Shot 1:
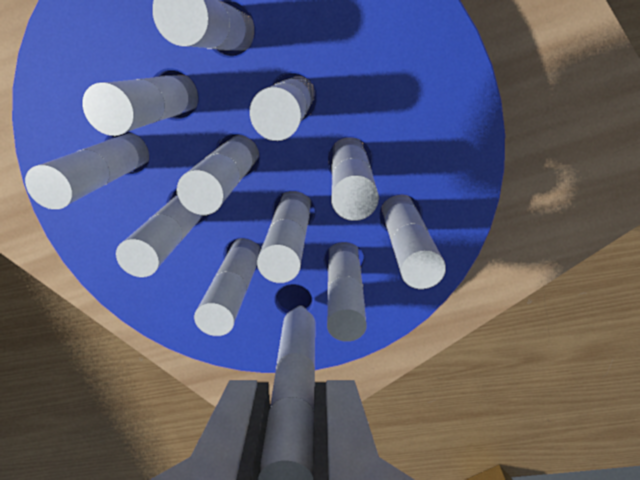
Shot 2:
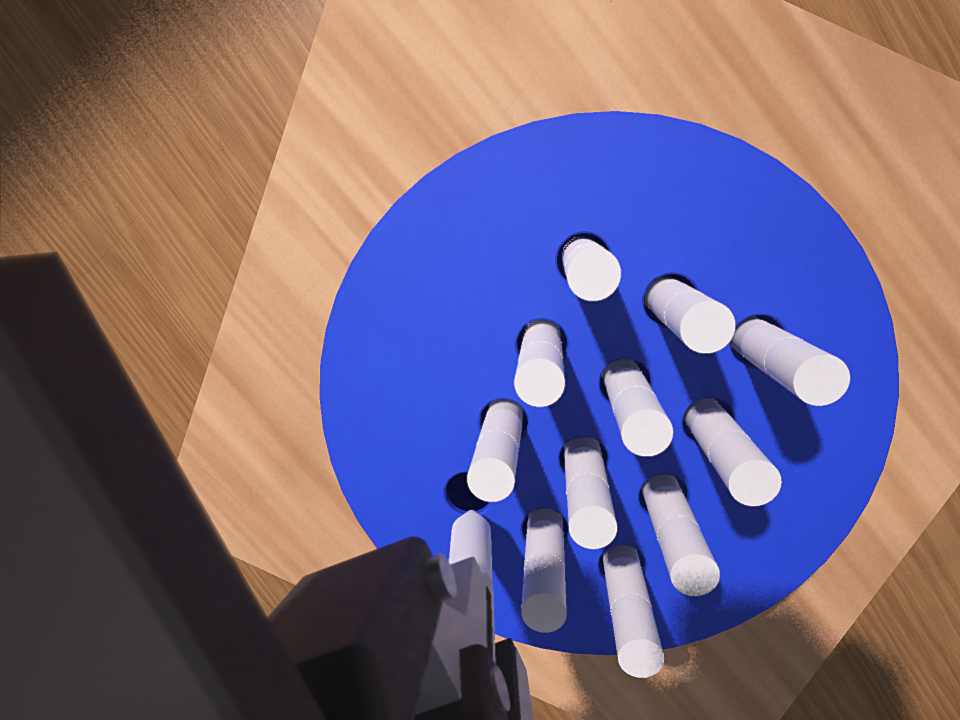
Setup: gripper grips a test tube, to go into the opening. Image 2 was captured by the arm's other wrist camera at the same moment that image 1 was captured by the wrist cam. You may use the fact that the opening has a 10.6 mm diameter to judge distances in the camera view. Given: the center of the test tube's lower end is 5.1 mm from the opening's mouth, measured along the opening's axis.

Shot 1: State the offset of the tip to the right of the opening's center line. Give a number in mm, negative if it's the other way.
+2.2
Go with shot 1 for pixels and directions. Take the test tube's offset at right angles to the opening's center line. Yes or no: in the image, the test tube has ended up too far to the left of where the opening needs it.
No
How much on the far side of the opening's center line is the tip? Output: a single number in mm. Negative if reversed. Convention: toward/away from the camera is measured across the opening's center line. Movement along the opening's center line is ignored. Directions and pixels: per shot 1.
-1.0
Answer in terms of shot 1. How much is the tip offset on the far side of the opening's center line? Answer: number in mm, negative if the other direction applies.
-1.0
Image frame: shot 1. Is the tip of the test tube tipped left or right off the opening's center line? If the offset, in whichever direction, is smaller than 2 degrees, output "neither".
neither
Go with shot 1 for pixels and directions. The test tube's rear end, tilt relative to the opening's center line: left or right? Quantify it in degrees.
1.5 degrees right
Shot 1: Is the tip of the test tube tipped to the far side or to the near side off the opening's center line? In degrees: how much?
6.4 degrees to the far side
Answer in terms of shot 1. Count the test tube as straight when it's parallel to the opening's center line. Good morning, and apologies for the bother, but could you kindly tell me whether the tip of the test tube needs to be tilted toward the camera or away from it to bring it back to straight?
Toward
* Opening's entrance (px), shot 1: [294, 300]
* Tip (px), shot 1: [300, 309]
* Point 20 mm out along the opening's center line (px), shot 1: [285, 347]
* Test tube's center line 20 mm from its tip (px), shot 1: [296, 353]
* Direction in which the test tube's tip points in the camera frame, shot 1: [0.00, -0.32, 0.95]
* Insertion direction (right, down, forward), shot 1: [0.04, -0.42, 0.91]
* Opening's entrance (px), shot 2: [467, 494]
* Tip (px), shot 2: [471, 514]
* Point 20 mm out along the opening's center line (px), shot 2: [454, 542]
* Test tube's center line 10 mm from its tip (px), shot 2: [471, 538]
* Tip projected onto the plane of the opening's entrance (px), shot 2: [474, 502]
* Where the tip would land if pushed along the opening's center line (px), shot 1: [302, 298]
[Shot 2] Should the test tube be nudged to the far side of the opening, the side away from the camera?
No
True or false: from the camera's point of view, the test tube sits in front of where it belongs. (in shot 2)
False
